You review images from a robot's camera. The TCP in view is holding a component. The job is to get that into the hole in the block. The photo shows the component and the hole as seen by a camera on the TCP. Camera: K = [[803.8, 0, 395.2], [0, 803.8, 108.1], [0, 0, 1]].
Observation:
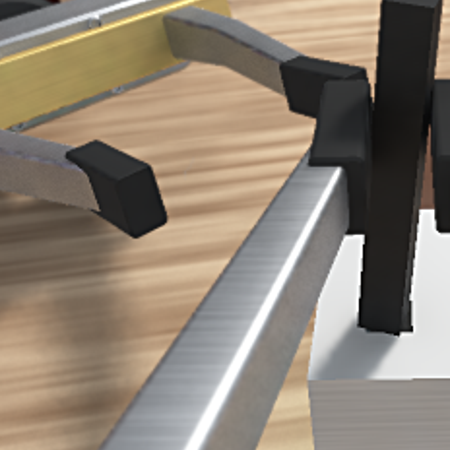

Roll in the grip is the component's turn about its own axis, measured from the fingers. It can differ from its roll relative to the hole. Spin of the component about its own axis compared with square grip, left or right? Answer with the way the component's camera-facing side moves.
left
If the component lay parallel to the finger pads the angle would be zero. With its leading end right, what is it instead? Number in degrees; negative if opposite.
-6
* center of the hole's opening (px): [389, 316]
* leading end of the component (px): [383, 317]
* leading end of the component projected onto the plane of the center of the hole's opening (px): [383, 319]
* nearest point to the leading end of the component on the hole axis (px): [389, 314]
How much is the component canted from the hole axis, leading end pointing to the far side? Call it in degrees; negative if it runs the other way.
1
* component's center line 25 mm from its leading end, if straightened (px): [379, 209]
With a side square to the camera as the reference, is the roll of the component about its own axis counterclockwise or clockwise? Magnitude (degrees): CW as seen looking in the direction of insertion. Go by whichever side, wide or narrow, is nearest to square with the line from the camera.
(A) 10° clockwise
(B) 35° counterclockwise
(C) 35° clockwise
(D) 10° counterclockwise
A
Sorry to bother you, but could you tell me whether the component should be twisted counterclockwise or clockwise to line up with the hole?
Counterclockwise
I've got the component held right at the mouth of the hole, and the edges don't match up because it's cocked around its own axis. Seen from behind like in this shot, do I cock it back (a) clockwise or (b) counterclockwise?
b
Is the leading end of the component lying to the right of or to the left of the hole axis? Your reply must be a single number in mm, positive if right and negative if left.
-1.1
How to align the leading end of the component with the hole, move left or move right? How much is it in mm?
1.1 mm right
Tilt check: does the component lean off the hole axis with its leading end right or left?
left
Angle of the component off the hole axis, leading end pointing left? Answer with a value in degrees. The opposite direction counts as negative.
6
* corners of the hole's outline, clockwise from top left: [367, 301], [412, 300], [412, 332], [365, 333]
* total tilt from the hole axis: 6°
